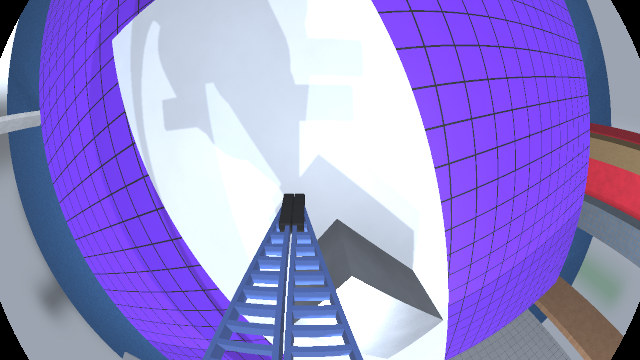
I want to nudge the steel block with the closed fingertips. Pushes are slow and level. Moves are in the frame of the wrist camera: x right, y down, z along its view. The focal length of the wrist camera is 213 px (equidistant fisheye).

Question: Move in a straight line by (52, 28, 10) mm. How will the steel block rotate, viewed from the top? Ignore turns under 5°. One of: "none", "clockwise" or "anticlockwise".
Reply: clockwise
